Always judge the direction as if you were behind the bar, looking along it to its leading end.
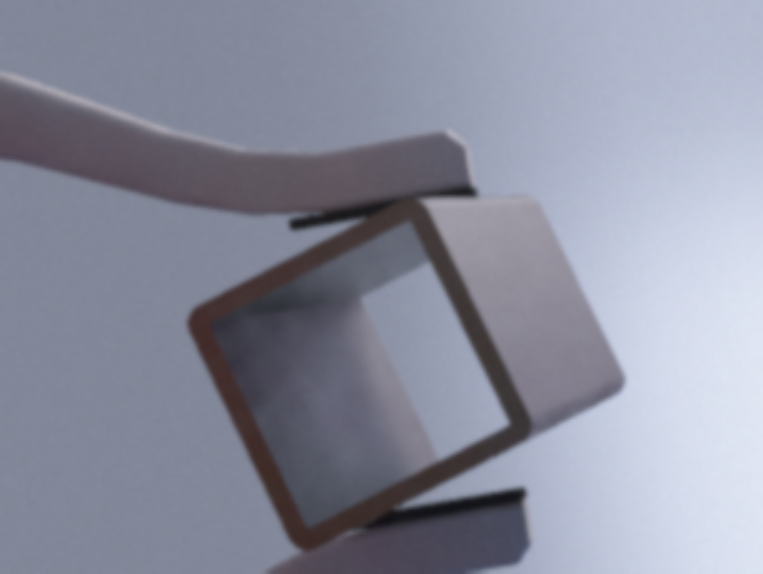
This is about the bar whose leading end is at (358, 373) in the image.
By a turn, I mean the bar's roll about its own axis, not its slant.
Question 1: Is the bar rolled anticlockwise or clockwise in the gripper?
Clockwise
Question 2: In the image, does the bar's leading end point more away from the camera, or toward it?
Toward
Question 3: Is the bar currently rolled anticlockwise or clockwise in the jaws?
Clockwise
